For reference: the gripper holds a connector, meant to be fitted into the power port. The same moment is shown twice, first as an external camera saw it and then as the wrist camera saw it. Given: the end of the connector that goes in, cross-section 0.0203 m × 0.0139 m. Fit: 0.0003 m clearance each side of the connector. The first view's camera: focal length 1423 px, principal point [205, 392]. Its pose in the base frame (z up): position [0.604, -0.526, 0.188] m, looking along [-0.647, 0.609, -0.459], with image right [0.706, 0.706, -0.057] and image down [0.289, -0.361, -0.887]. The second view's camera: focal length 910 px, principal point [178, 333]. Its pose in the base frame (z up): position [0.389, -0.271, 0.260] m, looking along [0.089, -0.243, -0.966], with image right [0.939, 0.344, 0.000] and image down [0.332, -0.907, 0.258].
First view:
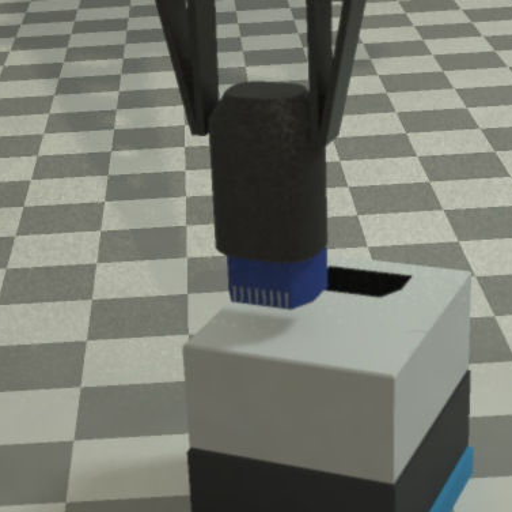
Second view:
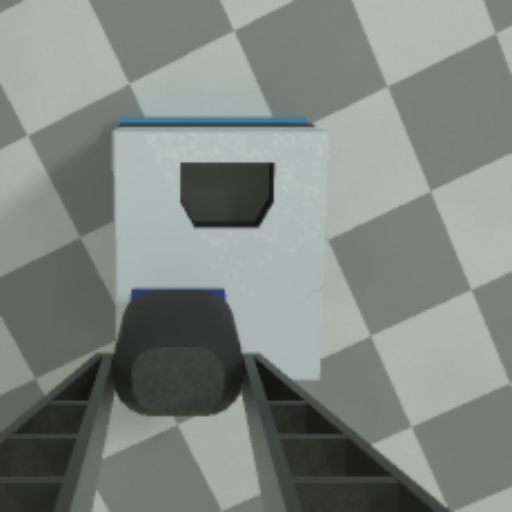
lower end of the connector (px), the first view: [273, 294]
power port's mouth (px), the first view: [360, 282]
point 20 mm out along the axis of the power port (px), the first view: [360, 200]
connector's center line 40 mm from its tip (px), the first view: [266, 116]
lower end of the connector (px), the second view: [178, 317]
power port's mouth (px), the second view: [227, 195]
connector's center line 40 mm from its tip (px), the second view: [178, 371]
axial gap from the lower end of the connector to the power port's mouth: 6.6 mm
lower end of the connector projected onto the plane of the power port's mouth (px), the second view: [178, 311]
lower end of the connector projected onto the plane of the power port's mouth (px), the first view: [274, 321]

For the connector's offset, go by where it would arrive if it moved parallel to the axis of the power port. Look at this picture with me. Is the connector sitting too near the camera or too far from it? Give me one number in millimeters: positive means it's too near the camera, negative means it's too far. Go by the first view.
+20.7 mm

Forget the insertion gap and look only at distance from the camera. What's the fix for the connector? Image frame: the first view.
Move it away from the camera.

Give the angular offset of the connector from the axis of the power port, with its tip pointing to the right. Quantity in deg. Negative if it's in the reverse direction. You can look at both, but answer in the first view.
0

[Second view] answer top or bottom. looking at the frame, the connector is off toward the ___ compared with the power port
bottom

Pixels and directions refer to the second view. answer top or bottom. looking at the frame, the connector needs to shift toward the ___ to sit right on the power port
top
